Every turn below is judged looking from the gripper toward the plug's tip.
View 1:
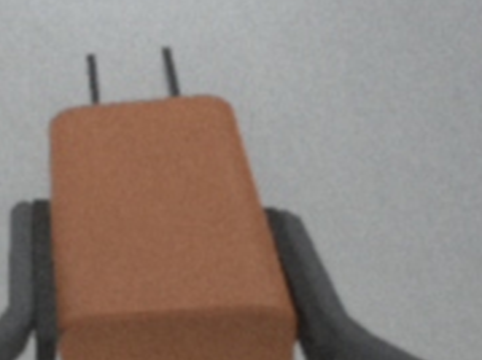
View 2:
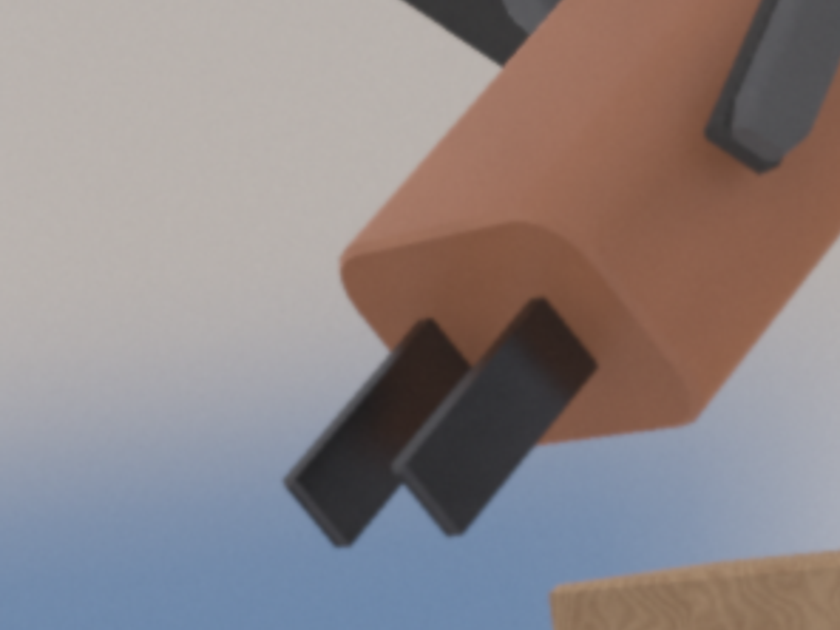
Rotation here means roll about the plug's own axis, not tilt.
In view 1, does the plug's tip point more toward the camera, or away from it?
Away

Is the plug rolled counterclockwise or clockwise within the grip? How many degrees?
Counterclockwise, 10°
